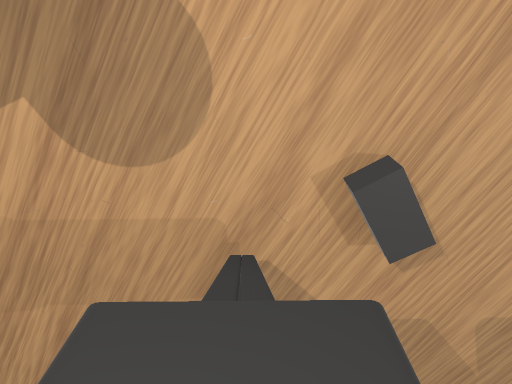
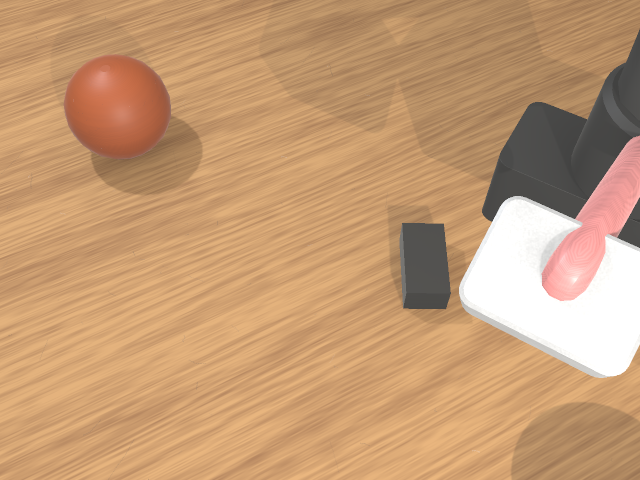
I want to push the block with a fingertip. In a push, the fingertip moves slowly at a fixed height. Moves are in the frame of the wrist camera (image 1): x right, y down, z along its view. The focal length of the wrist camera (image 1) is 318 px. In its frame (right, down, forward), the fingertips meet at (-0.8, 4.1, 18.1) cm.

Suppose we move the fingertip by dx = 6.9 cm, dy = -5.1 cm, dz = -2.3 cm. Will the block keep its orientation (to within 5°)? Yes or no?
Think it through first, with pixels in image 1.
The push goes from (242, 264) to (379, 173).
In image 1, it goes mostly right.
The center of mass is at (388, 210).
The push's line passes above the center of mass.
Pushing right, above the center of mass, turns it clockwise.
Answer: No
